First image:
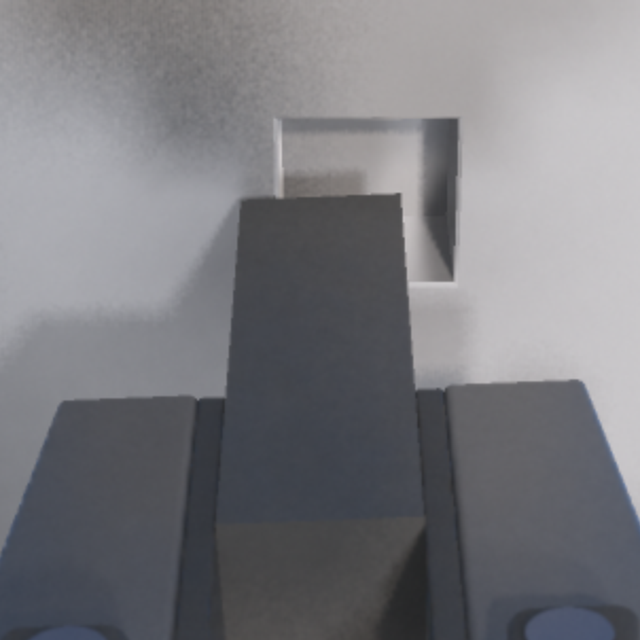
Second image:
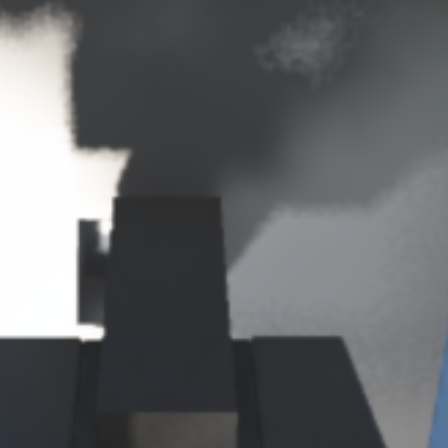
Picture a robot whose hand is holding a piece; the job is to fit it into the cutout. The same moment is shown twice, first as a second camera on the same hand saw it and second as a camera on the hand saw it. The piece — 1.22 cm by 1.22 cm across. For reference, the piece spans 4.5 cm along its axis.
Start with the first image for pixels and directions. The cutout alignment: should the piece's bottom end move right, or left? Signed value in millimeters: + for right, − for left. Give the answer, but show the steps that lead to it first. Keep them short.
Tip at (324,269), cutout at (367,204)
Gap along the axis ≈ 1.5 mm
Pushed straight in, it lands at (324,260)
Its miss has a component of 44.5 px left
Scale that way ≈ 12.93 px/mm
Offset = 44.5 / 12.93 = 3.4 mm
Answer: 3.4

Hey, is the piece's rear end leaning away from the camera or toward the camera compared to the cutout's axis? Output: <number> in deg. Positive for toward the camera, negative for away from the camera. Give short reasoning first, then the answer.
If it were straight, the piece would be seen about 26° from end-on
It's seen about 26° from end-on
Its rear end leans 26 - 26 = 0°
Answer: 0

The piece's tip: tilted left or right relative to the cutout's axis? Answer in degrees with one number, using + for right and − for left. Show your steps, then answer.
Tip at (324,269)
30 mm back along its center line: (324,472)
If it were straight, that would be at (324,472)
The difference has a component of 0.0 px right
At about 15.24 px/mm, that's 0.0 / 15.24 = 0.0 mm
Its rear end leans asin(0.0 / 30) = 0° that way
Answer: 0

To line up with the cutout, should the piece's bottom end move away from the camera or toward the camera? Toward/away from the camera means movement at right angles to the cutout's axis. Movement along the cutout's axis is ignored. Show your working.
The first image: tip at (324,269), cutout at (367,204)
The second image: tip at (166,245), cutout at (136,275)
Let g be the gap along the axis, d the offset away from the first image's camera, and s the offset to the right in the first image
s ≈ -3.4 mm
In the first image it looks 4.8 mm out along the axis: 0.42 g + 0.91 d + 0.02 s = 4.8
In the second image it looks -3.5 mm out along the axis: 0.45 g - 0.89 d + 0.02 s = -3.5
Solving: g = 1.5 mm, d = 4.6 mm
Answer: Toward

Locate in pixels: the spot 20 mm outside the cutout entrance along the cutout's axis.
(372,326)

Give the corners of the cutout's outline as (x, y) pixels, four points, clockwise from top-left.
(277,121), (459,120), (454,283), (280,284)

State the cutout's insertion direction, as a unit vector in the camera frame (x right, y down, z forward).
[0.00, -0.54, 0.84]

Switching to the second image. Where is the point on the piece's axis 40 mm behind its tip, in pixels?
(166,438)

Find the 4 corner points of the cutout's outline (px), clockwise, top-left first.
(78,220), (197,224), (191,328), (77,324)

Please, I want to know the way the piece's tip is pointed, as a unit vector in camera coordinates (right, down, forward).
[0.00, -0.54, 0.84]

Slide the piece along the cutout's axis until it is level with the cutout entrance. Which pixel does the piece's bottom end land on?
(166,239)

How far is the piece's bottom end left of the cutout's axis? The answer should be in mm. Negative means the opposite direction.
-3.4

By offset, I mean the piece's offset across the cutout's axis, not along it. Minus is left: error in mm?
3.4 mm
